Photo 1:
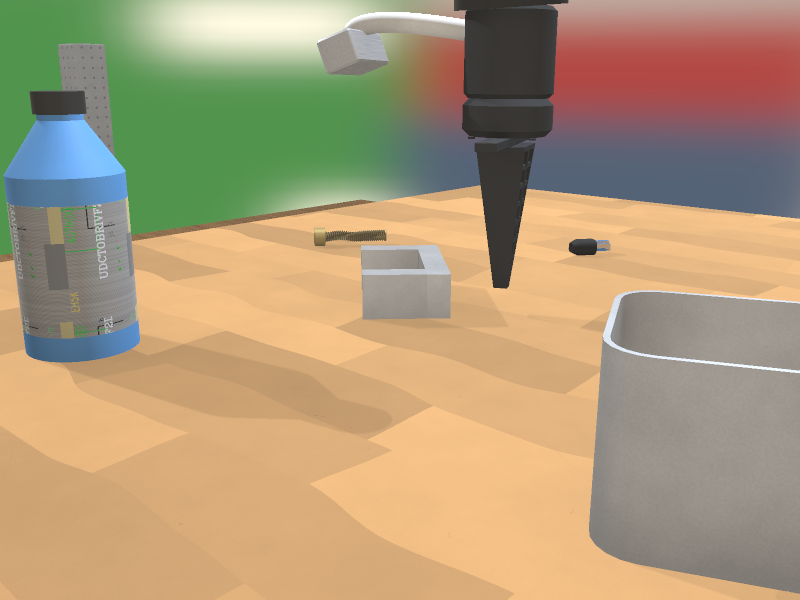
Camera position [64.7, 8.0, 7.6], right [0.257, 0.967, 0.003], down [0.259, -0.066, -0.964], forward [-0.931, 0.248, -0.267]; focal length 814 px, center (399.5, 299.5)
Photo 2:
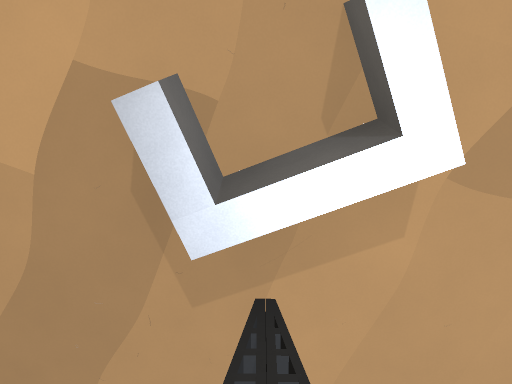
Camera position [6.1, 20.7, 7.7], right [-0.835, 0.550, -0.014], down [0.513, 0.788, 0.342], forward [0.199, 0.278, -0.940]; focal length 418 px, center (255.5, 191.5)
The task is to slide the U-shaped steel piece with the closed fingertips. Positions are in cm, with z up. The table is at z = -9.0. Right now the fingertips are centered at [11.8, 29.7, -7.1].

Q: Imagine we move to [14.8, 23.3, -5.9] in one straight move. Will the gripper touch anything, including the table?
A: No
